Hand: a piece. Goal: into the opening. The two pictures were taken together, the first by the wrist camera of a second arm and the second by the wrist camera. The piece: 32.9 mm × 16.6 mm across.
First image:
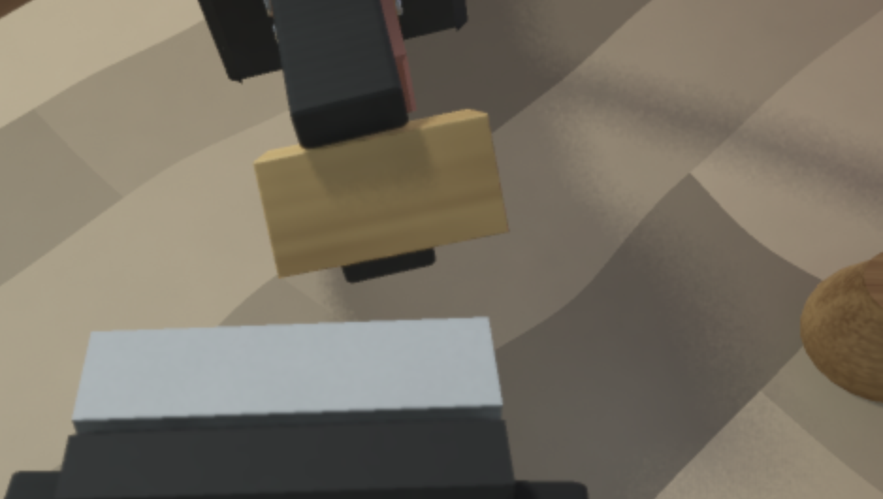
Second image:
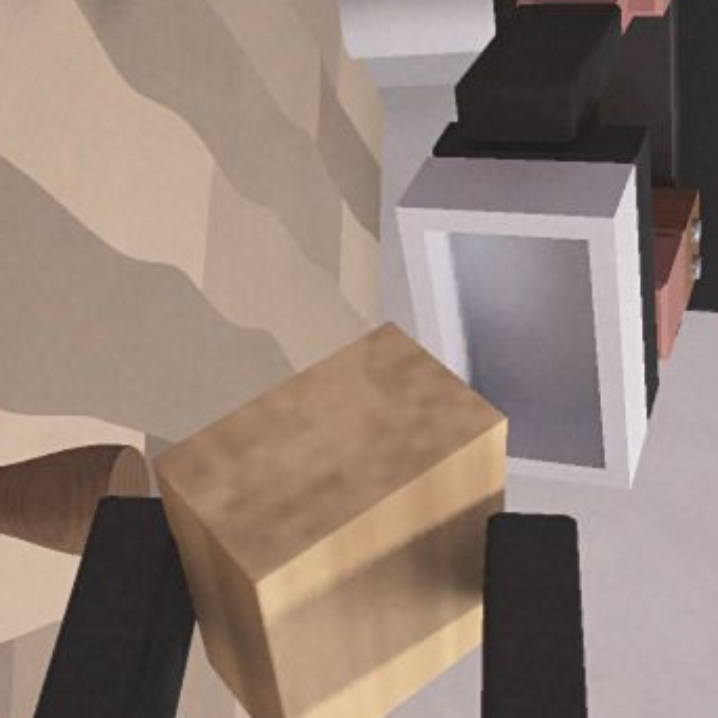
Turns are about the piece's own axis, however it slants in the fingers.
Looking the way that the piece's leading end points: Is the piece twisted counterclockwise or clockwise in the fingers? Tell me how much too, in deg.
3° counterclockwise
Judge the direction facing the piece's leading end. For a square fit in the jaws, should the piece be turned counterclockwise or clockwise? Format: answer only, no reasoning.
counterclockwise
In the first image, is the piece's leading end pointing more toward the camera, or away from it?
toward
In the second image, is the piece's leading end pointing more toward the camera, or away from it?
away
